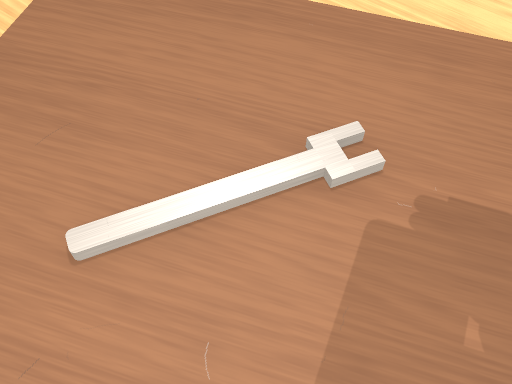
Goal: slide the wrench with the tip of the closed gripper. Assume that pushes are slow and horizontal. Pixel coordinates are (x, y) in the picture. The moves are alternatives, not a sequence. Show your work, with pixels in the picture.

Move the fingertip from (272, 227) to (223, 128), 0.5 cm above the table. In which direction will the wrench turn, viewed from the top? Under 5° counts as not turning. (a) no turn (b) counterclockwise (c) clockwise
Center of mass: (243, 187)
Looking along the push, its line passes 0.5 cm right of the center of mass.
Pushing on the right turns it counterclockwise.
Answer: b

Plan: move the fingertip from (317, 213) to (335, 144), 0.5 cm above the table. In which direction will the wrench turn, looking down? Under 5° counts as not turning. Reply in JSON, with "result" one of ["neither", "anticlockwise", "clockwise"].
Center of mass: (243, 187)
Looking along the push, its line passes 4.8 cm right of the center of mass.
Pushing on the right turns it counterclockwise.
Answer: {"result": "anticlockwise"}

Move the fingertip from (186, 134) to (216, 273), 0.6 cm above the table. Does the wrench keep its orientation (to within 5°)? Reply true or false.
Center of mass: (243, 187)
Looking along the push, its line passes 2.8 cm right of the center of mass.
Pushing on the right turns it counterclockwise.
Answer: false
